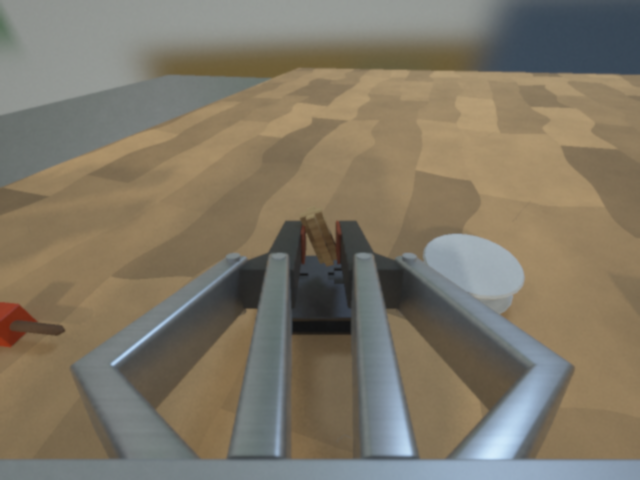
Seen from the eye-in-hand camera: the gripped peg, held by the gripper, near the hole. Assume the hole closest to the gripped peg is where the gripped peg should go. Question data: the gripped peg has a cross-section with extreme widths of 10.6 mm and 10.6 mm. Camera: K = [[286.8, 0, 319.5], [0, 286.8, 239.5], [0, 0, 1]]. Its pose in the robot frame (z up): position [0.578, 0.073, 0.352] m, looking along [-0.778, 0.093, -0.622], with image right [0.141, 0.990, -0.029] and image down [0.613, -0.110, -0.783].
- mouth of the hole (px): (338, 275)
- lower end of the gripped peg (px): (329, 259)
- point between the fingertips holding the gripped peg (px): (320, 234)
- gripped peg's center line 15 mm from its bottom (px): (320, 236)
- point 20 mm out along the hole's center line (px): (339, 246)
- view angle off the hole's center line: 44 deg
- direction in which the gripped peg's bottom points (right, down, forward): [0.33, 0.77, 0.54]
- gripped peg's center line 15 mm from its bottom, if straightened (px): (329, 235)
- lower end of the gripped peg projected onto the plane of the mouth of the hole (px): (330, 273)
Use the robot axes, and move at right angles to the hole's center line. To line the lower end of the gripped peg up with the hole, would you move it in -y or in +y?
+y
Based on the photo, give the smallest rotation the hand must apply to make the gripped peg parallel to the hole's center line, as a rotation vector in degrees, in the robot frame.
[-17, 6, 0]
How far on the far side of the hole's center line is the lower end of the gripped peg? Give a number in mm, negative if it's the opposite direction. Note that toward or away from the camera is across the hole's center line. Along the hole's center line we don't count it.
1.6
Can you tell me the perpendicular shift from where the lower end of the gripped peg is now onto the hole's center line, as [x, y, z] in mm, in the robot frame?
[2.4, 4.4, 0.0]
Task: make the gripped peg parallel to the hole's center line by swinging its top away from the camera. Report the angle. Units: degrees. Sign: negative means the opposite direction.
-3
